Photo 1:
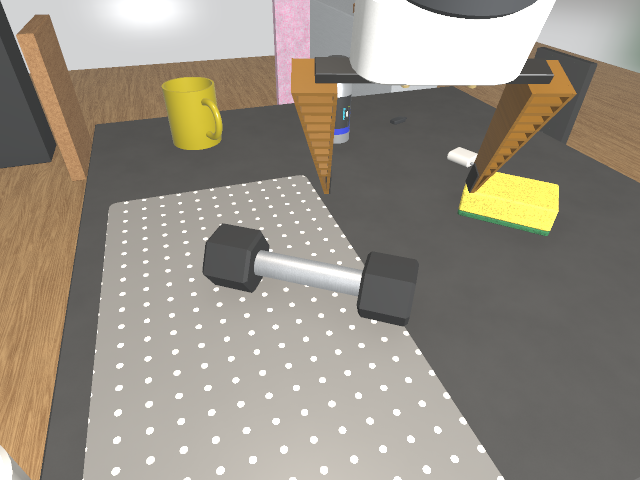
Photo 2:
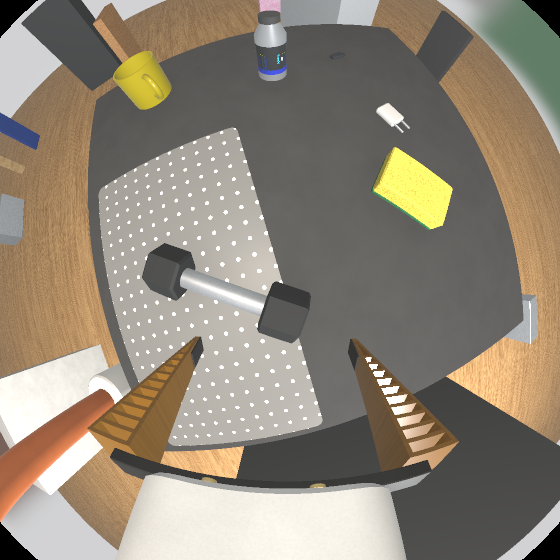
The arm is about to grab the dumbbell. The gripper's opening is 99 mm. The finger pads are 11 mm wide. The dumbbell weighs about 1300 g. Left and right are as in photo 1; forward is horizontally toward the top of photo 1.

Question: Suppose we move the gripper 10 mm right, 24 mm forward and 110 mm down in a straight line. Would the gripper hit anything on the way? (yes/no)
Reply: yes
